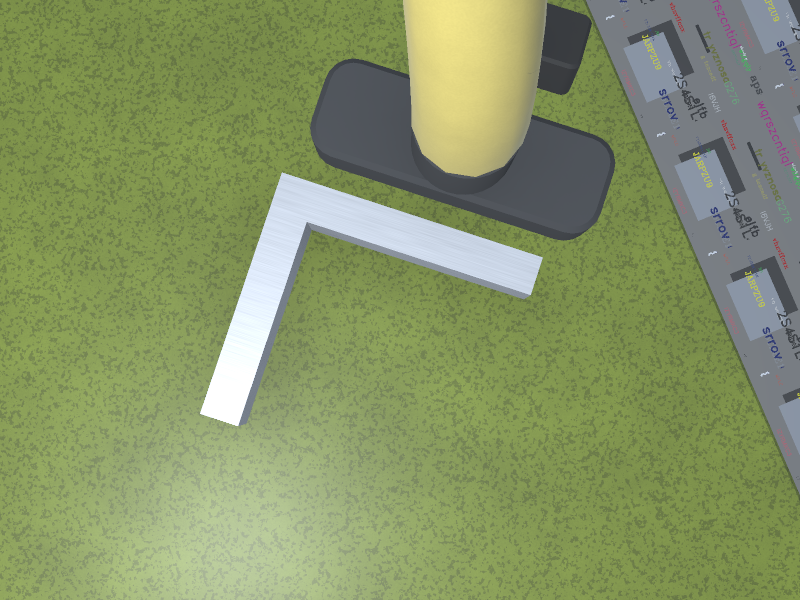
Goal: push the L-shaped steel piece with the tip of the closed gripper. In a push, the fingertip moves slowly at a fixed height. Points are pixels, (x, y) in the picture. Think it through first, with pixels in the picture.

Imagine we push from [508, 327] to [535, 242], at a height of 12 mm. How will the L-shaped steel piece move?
Center of mass: [341, 272]
Looking along the push, its line passes 95 mm right of the center of mass.
Pushing on the right turns it counterclockwise.
Answer: It slides, and turns counterclockwise by about 15° (seen from above).
